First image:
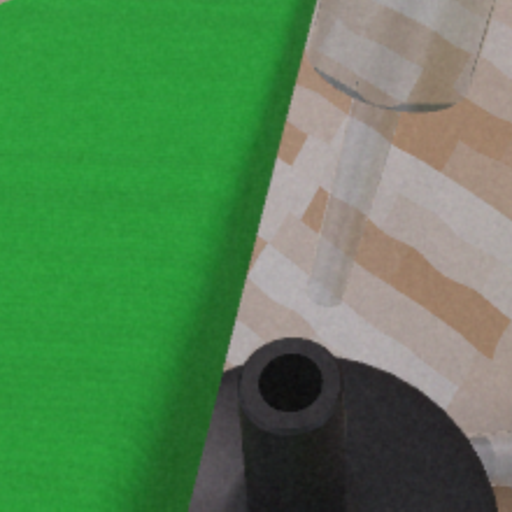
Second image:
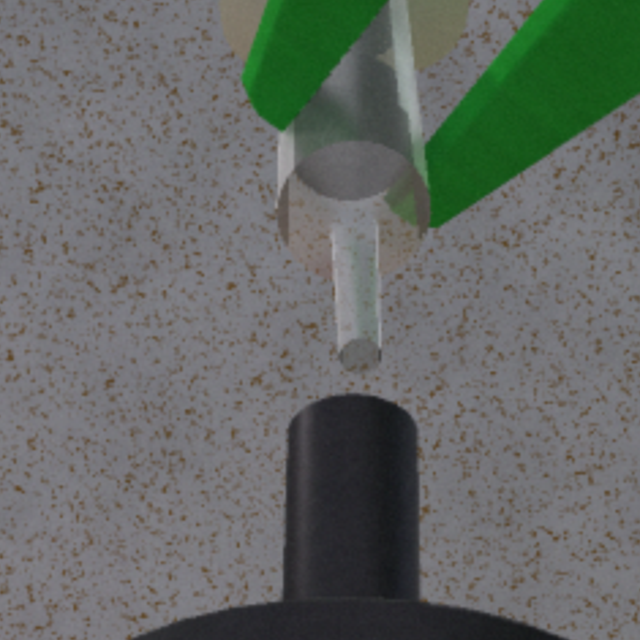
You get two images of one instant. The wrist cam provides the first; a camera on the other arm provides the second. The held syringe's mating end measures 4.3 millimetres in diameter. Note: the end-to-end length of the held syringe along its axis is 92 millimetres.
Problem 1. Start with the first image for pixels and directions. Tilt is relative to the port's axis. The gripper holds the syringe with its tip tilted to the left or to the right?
The tip is tilted to the left.

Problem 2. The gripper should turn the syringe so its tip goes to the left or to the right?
So the tip goes to the right.

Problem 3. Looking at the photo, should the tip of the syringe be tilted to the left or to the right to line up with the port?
To the right.

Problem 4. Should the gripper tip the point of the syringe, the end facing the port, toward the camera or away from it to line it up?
Away from it

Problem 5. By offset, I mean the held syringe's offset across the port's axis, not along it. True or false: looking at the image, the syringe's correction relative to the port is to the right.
False

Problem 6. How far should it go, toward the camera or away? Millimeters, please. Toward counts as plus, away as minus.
+1.9 mm

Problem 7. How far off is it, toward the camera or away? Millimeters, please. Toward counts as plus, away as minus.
-1.9 mm
